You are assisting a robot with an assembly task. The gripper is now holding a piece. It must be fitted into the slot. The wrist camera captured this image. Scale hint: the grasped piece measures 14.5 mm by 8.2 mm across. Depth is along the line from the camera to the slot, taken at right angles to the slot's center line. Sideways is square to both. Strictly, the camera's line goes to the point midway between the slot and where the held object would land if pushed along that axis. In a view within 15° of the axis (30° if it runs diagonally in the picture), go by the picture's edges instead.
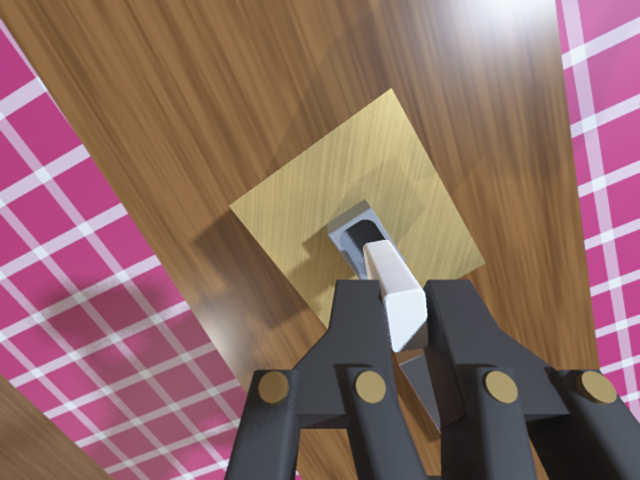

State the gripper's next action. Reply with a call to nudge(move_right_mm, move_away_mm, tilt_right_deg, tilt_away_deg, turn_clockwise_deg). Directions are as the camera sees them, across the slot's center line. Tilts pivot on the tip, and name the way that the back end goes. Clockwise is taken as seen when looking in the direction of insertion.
nudge(-1.5, -1.0, 0, 0, -23)

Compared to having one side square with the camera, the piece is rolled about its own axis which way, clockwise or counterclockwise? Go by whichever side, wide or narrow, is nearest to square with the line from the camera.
Clockwise

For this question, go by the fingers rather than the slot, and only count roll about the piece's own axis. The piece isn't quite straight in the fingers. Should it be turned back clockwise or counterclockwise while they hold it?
It should be turned back clockwise, 12 degrees.
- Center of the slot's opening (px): (367, 248)
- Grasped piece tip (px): (379, 263)
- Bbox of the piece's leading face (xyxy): [362, 238, 395, 286]
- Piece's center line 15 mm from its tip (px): (390, 287)
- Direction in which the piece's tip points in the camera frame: [0.00, -0.33, 0.94]
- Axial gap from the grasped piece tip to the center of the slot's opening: 11.5 mm
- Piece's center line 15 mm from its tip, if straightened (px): (390, 287)
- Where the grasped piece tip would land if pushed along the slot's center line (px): (372, 249)
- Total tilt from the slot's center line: 0 degrees
